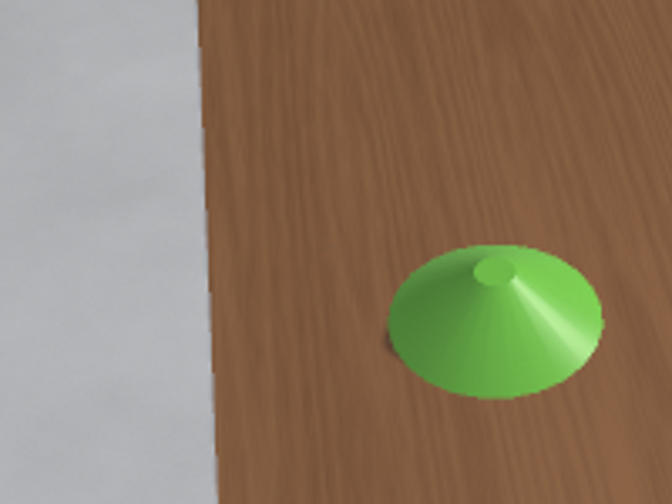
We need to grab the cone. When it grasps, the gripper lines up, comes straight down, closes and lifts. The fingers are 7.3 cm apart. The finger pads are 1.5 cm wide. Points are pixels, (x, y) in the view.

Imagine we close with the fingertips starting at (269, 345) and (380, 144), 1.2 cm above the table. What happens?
The fingers miss it, and close on air.
